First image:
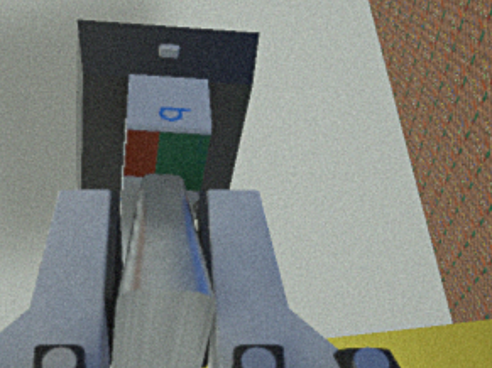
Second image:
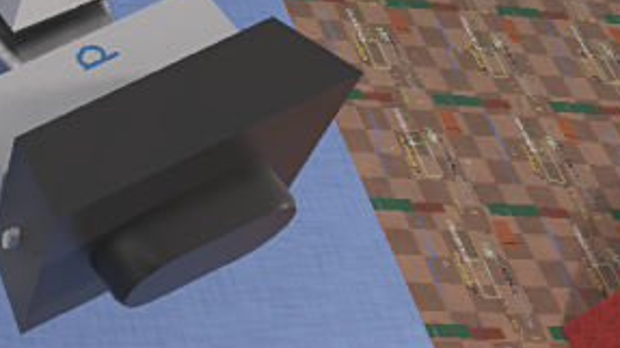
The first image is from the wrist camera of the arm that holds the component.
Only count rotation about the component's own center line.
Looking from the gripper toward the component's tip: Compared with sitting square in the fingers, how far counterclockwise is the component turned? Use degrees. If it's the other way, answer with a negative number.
-5

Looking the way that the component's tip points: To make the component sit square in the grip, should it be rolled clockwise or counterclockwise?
Counterclockwise

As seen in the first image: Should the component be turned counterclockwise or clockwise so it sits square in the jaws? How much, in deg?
5° counterclockwise

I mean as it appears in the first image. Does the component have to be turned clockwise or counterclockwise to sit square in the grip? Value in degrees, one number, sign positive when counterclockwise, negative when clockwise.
5
